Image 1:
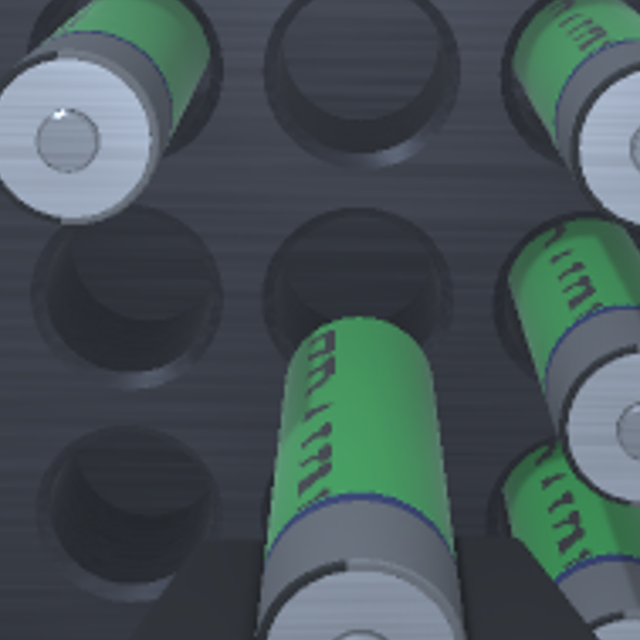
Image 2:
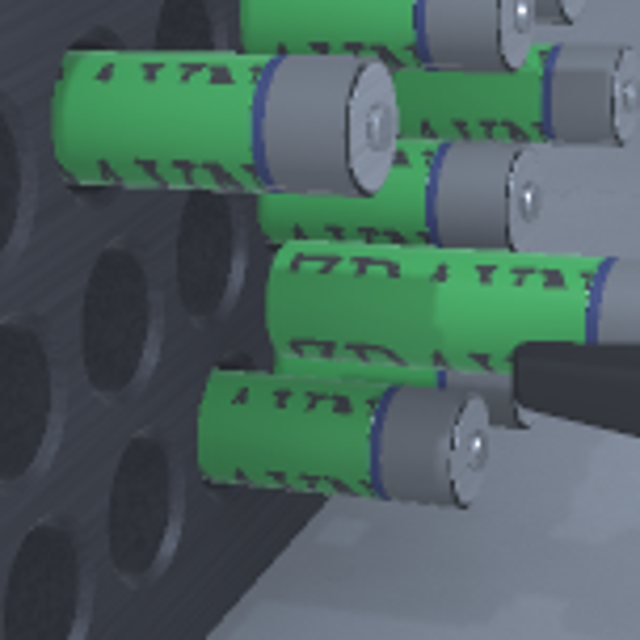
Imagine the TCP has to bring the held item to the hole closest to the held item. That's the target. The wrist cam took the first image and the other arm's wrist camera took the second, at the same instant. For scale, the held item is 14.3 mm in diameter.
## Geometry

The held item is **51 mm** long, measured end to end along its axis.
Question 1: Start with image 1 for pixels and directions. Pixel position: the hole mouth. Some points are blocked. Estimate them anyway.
[358, 300]
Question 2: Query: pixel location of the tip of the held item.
[359, 386]
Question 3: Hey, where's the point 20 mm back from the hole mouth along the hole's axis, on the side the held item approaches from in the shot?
[359, 370]
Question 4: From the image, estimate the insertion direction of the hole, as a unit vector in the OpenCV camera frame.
[0.00, -0.19, 0.98]
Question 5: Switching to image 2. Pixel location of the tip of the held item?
[288, 298]
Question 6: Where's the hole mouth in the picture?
[212, 251]
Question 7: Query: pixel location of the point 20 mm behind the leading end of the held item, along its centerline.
[443, 309]
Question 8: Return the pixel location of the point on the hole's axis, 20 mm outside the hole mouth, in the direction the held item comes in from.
[364, 260]
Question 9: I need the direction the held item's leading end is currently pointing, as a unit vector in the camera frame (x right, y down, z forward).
[-0.90, -0.11, 0.42]
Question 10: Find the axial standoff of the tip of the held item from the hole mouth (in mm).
9.5
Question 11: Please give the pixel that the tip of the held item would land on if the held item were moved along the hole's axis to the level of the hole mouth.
[217, 293]
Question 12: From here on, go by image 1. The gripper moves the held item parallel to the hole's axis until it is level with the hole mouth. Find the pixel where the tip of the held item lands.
[358, 352]
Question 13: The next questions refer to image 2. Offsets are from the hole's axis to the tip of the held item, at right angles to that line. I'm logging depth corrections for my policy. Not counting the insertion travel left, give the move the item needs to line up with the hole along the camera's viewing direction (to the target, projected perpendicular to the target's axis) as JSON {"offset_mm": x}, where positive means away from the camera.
{"offset_mm": -2.2}
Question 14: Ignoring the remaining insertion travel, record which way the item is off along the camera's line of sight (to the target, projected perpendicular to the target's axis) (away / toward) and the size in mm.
Away, 2.2 mm
